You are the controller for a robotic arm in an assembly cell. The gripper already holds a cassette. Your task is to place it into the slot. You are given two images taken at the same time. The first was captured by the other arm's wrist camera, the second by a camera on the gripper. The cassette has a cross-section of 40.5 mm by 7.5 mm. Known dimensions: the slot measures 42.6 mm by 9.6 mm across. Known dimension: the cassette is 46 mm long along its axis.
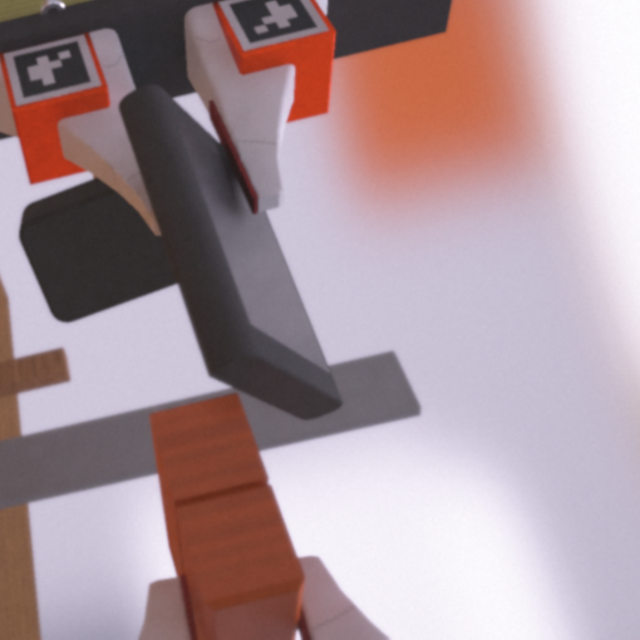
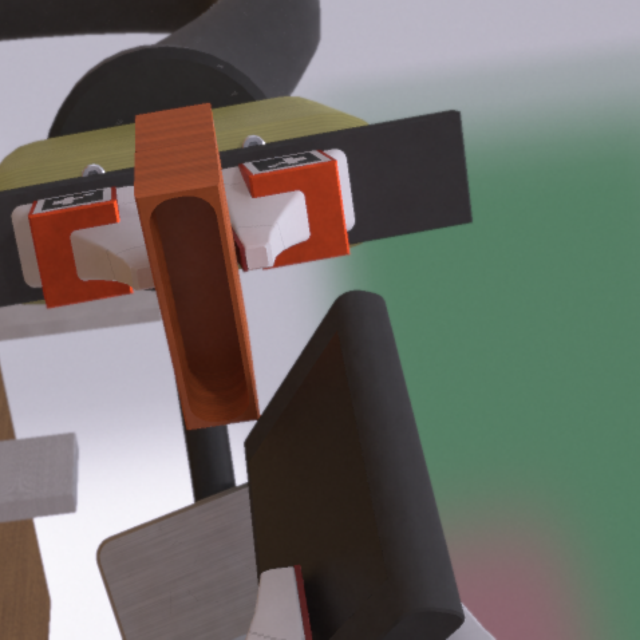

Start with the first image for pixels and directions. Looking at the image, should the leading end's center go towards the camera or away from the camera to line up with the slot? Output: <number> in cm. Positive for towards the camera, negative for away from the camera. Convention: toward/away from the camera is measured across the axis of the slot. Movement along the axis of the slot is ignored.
-0.83
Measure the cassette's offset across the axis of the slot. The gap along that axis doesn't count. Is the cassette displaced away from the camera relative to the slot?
No
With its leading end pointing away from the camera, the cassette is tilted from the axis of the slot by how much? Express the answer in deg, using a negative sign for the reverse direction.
11.3
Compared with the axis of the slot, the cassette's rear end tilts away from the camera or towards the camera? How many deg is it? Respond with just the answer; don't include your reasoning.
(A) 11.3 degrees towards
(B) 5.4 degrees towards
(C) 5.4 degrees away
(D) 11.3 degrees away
A
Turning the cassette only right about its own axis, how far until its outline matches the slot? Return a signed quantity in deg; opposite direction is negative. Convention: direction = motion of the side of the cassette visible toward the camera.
27.9
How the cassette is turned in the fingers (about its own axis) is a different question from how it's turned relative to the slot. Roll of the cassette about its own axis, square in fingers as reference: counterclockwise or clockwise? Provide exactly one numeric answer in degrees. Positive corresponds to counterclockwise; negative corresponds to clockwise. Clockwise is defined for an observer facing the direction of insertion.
-27.7
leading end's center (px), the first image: (282, 392)
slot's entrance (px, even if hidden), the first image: (198, 476)
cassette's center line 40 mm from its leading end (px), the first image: (200, 170)
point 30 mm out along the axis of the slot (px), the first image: (149, 320)
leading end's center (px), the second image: (309, 378)
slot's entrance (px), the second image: (202, 317)
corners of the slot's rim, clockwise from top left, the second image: (144, 202), (212, 191), (252, 416), (193, 424)
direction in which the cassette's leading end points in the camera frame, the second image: [-0.02, -0.69, 0.72]
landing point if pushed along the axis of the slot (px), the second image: (305, 358)
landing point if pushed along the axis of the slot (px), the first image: (293, 419)
